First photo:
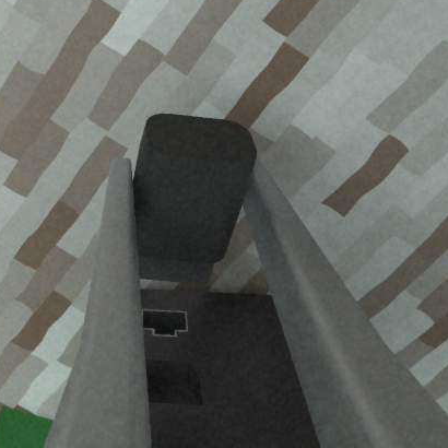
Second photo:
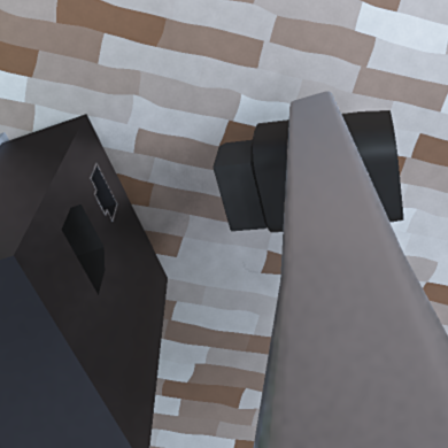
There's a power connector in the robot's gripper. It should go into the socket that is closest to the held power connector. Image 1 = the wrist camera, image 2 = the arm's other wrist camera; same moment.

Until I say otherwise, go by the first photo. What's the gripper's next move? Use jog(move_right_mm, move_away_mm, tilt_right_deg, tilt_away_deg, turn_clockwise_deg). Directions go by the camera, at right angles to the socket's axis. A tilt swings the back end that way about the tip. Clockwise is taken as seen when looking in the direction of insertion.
jog(0.7, -6.0, -8, 11, 4)
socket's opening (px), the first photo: (165, 381)
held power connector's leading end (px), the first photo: (168, 260)
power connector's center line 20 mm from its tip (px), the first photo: (184, 199)
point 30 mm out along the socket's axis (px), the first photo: (170, 284)
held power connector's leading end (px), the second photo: (226, 181)
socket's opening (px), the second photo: (86, 243)
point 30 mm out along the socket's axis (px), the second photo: (217, 200)
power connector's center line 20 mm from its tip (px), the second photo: (315, 173)
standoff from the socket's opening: 32.2 mm
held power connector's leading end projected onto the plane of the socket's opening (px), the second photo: (91, 226)
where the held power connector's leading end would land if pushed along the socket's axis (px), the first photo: (163, 362)
